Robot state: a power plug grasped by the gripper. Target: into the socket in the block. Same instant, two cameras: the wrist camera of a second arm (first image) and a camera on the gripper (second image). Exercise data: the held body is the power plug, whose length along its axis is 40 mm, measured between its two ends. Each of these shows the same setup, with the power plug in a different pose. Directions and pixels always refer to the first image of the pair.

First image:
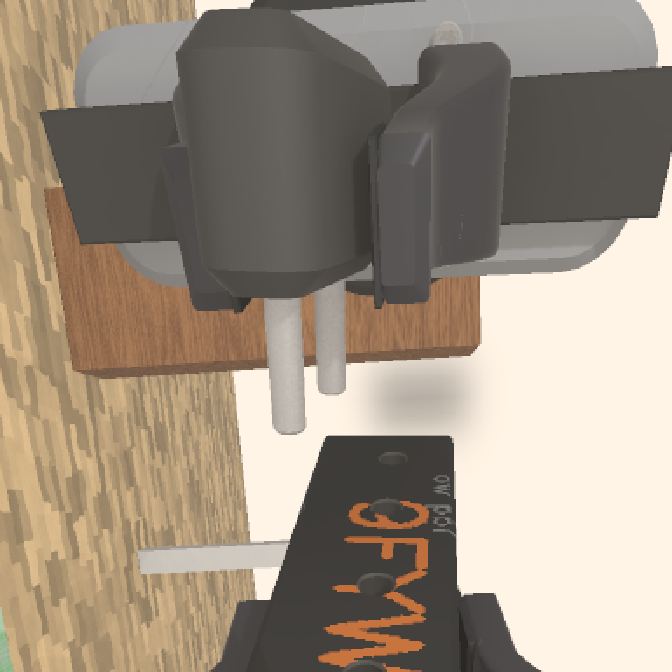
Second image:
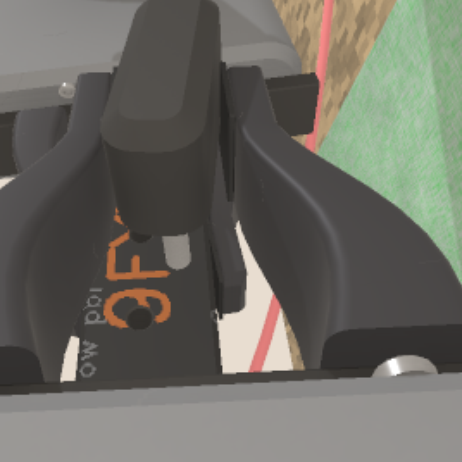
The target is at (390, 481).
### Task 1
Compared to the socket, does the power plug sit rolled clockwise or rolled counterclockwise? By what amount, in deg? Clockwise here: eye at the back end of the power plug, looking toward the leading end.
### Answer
9.1° clockwise

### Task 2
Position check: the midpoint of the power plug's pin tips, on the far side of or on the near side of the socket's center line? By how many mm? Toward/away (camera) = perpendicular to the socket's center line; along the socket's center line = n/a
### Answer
15 mm to the near side

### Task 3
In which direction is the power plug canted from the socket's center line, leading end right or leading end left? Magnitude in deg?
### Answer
2.9° left

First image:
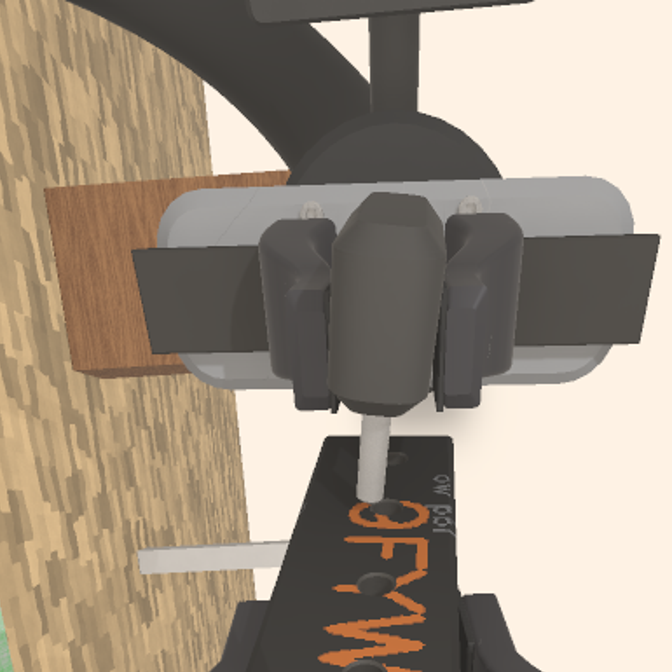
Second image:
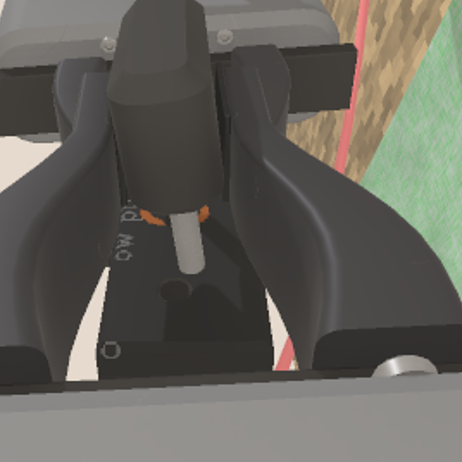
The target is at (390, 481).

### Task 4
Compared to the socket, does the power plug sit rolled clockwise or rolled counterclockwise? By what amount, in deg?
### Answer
1.1° counterclockwise

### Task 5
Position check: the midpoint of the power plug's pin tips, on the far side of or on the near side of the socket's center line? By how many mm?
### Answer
2 mm to the near side

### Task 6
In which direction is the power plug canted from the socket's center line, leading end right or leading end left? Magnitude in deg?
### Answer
6.3° left

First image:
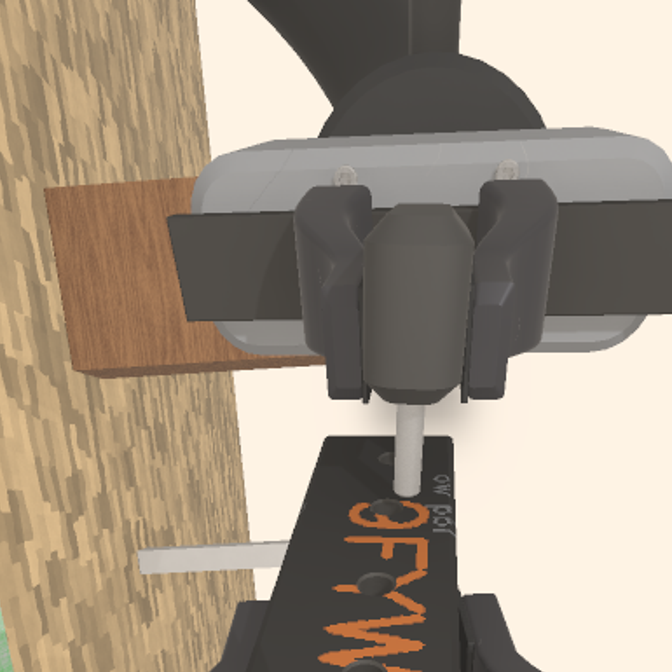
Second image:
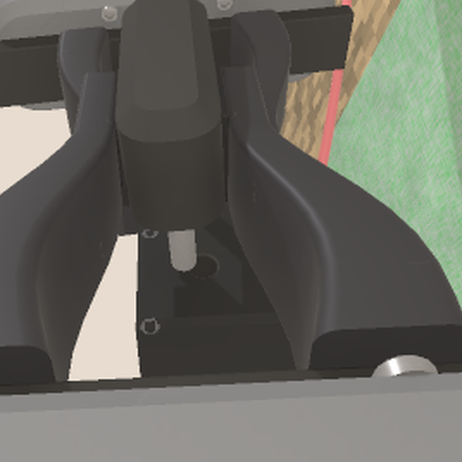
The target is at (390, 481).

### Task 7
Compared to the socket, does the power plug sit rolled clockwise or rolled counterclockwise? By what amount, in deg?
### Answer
0.0°

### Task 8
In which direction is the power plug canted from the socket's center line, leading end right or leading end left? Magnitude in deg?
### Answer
2.7° left

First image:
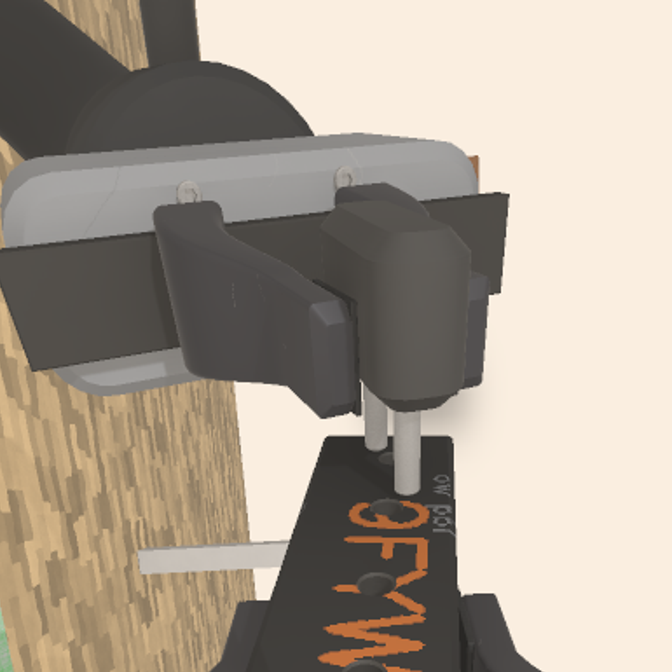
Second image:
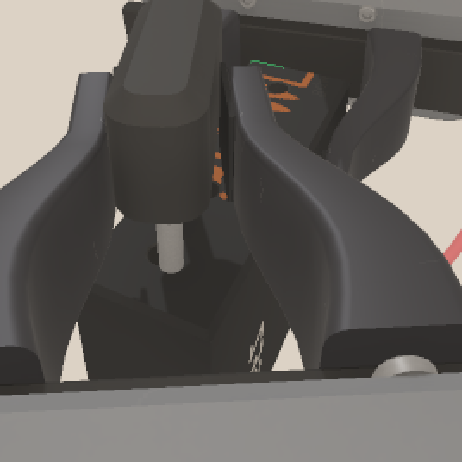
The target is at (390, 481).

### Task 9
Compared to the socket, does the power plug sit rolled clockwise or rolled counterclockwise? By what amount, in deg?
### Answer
20.7° counterclockwise

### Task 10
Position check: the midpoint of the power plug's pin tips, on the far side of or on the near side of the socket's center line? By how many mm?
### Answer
3 mm to the far side

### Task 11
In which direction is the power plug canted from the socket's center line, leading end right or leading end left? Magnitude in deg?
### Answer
0.0°

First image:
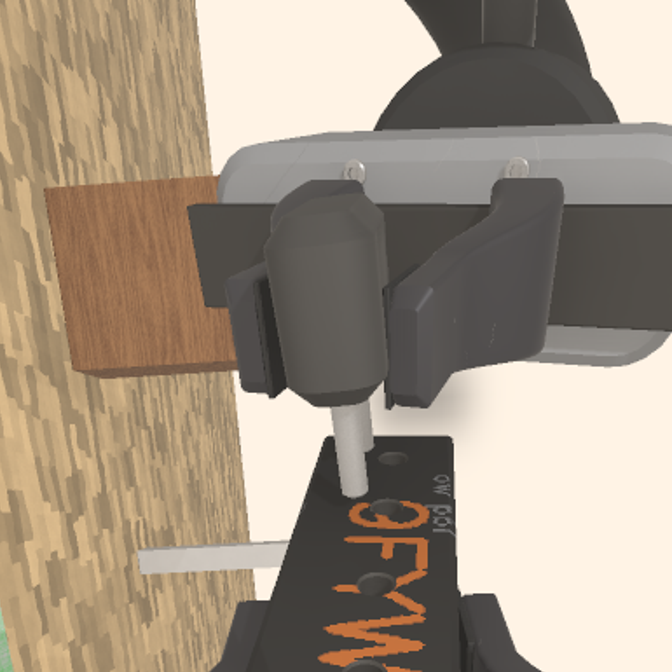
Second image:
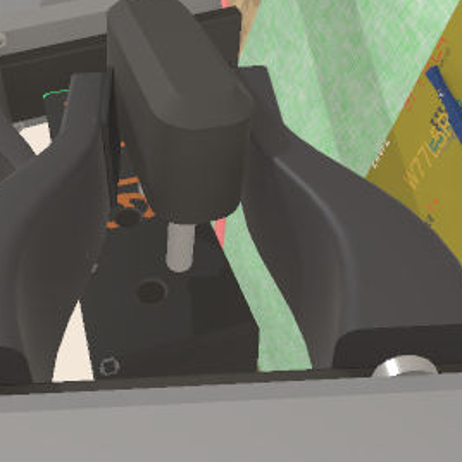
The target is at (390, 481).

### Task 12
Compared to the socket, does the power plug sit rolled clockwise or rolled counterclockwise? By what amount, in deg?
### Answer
2.0° counterclockwise

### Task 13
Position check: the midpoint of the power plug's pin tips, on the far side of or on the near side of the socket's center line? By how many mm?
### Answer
1 mm to the near side

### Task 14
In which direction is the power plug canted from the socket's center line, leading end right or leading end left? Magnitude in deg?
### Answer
3.9° right

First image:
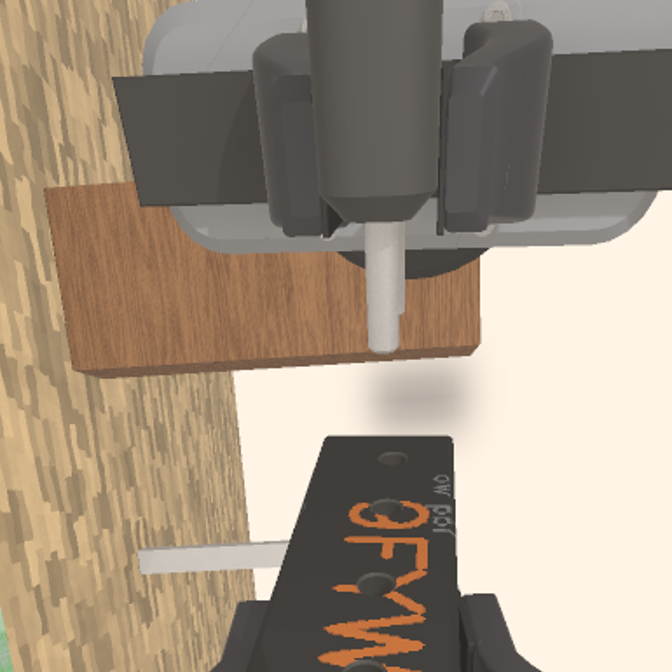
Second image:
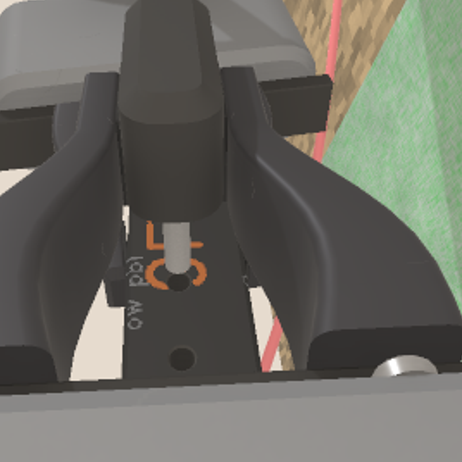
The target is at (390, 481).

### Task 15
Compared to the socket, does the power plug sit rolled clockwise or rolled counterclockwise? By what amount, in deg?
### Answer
0.0°

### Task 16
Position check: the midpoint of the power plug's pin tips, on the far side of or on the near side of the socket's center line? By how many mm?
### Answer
0 mm

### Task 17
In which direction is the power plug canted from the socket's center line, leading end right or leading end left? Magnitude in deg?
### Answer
0.0°
